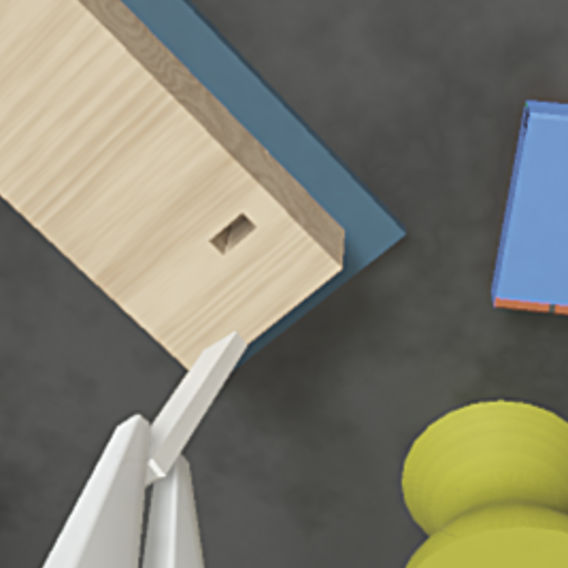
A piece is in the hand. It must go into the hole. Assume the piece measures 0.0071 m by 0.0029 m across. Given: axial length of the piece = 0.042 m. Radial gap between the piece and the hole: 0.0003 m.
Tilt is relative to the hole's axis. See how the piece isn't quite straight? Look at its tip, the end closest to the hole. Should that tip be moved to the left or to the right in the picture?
Left
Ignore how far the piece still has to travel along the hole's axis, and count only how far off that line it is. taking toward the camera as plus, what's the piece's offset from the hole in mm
-18 mm
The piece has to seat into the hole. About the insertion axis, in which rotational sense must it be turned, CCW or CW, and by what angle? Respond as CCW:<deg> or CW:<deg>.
CCW:6
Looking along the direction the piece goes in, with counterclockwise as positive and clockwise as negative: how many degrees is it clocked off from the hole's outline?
-6°
